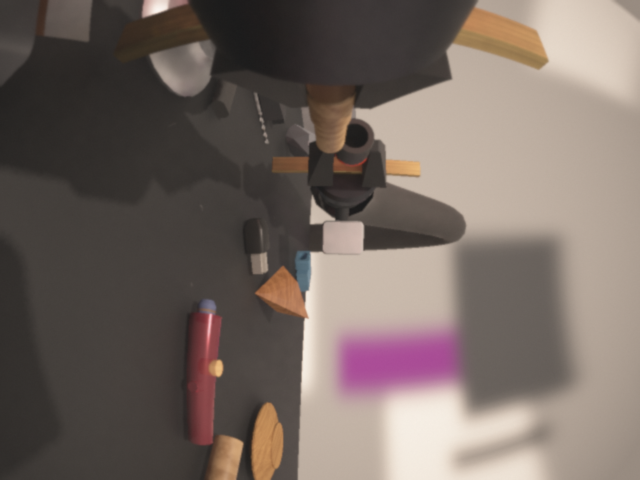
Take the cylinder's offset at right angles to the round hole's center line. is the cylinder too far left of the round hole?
yes
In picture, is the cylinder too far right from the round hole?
No
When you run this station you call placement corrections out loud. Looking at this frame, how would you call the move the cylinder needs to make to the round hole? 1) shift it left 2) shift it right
2
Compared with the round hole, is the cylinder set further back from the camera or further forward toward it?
Further forward
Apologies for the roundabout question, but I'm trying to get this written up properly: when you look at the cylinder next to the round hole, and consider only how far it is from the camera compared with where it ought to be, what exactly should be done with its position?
Move it farther from the camera
